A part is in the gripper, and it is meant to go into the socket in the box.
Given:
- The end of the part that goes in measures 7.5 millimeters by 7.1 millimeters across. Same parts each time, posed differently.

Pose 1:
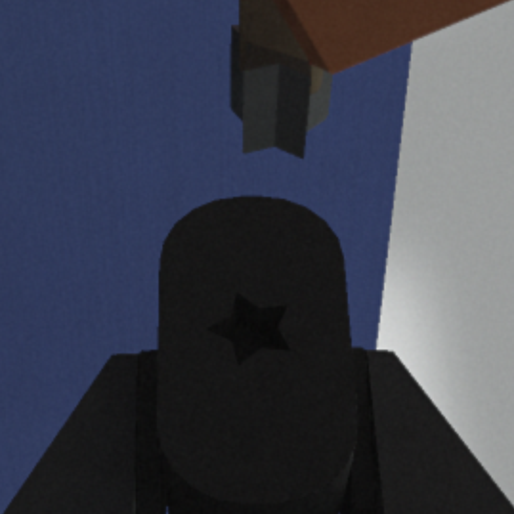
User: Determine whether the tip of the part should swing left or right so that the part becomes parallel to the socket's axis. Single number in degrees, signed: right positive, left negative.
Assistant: 0

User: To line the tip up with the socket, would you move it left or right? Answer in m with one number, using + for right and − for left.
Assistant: -0.0013

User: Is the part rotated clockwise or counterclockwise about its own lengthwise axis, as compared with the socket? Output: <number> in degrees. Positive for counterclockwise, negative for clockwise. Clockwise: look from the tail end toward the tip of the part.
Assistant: -26

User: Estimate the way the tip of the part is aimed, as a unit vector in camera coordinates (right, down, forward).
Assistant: [0.02, 0.46, 0.89]

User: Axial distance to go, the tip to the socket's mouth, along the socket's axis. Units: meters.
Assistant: 0.0275 m

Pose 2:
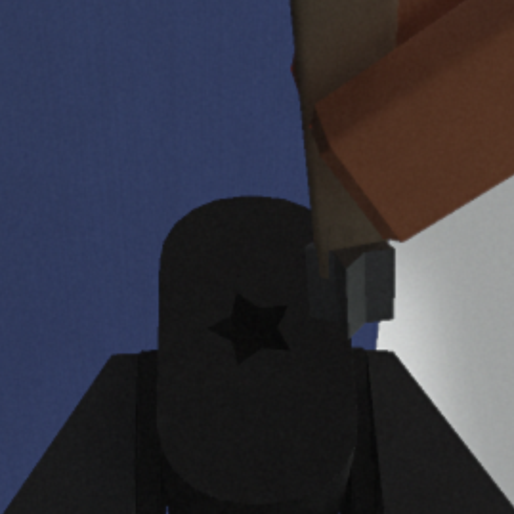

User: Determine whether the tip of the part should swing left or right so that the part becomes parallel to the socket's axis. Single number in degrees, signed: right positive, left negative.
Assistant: -8

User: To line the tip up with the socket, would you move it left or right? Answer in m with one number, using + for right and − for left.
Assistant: -0.0093

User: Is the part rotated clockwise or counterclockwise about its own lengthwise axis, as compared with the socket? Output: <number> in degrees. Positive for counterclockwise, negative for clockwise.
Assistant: 8

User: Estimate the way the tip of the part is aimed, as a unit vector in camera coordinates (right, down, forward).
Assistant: [0.13, 0.65, 0.75]

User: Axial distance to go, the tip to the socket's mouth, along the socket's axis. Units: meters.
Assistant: 0.0094 m

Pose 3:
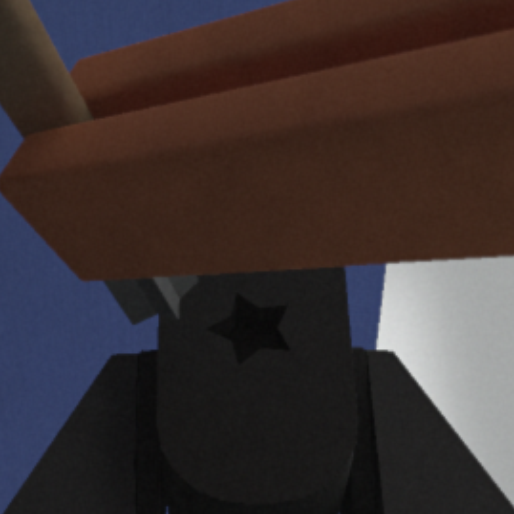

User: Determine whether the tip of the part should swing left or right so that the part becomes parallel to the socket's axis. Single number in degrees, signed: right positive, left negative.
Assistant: -19

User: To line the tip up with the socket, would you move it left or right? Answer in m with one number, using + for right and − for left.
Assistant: 0.0087

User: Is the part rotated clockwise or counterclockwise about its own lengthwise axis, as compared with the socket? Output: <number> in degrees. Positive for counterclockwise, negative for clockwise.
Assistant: -25

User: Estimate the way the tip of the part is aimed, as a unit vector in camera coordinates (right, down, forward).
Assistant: [0.34, 0.49, 0.80]

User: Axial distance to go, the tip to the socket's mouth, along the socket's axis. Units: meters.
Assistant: 0.0060 m

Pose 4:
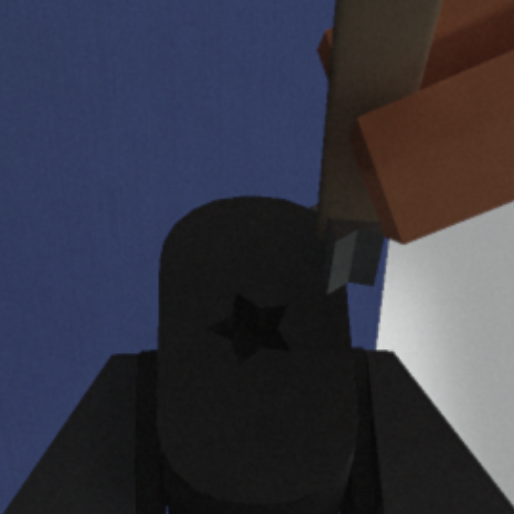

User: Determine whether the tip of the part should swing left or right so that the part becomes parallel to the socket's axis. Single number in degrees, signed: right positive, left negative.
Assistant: 0

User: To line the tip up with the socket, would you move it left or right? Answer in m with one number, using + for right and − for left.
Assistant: -0.0082

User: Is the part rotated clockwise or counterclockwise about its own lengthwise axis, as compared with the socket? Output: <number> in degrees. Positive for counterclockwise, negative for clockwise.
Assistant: -7

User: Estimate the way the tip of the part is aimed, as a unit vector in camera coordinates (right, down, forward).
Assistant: [0.01, 0.46, 0.89]

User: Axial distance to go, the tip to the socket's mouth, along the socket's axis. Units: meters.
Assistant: 0.0040 m
